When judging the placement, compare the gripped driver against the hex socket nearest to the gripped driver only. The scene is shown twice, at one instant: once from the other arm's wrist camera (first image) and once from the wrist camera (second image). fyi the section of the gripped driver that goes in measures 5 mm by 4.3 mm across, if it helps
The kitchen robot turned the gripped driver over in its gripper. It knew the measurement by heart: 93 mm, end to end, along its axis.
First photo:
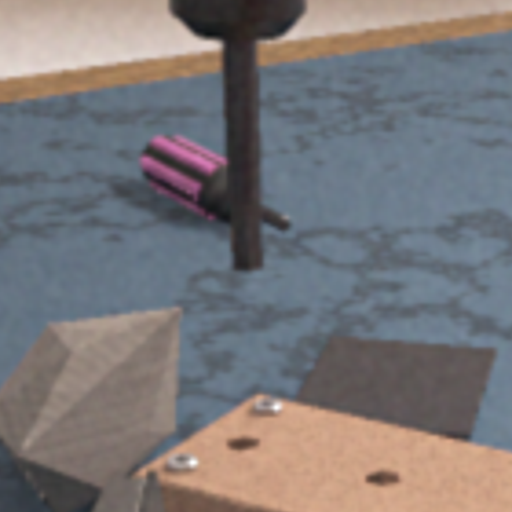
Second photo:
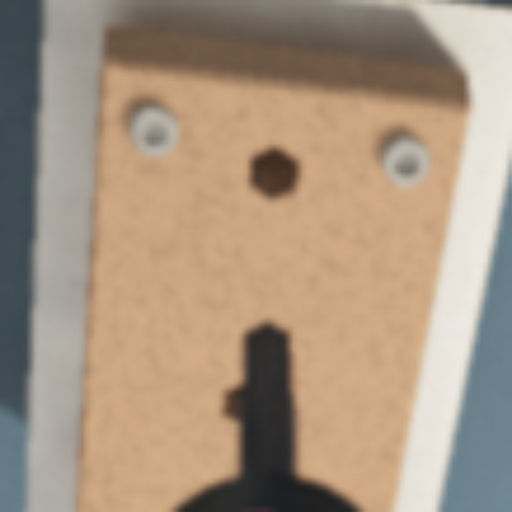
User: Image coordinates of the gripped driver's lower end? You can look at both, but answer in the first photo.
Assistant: [247, 267]
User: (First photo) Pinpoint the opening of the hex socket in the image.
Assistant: [241, 443]
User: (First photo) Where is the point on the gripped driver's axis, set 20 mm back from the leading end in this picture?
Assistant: [242, 128]
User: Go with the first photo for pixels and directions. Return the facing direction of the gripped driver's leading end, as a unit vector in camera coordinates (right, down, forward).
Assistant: [-0.03, 0.88, 0.48]
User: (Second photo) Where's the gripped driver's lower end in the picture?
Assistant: [267, 344]
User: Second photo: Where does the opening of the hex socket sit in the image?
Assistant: [273, 173]
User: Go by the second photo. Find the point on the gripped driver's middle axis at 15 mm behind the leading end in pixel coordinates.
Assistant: [267, 435]
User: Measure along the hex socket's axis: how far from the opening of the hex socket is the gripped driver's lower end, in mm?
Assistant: 29 mm
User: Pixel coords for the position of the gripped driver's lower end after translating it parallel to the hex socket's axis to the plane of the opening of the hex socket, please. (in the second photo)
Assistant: [266, 197]
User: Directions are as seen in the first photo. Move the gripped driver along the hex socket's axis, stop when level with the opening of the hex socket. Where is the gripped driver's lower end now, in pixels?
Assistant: [253, 447]
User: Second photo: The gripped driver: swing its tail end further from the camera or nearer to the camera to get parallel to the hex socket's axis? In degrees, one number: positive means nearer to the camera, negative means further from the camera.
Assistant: 0
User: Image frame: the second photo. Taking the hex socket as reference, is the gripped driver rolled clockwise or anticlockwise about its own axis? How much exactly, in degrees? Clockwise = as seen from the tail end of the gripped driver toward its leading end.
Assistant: Anticlockwise, 7°
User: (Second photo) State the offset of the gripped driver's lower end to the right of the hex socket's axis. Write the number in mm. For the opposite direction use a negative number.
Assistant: -1
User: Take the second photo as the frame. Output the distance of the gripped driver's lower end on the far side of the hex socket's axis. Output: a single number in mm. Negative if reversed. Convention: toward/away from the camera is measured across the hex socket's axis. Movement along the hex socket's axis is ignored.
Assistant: 2
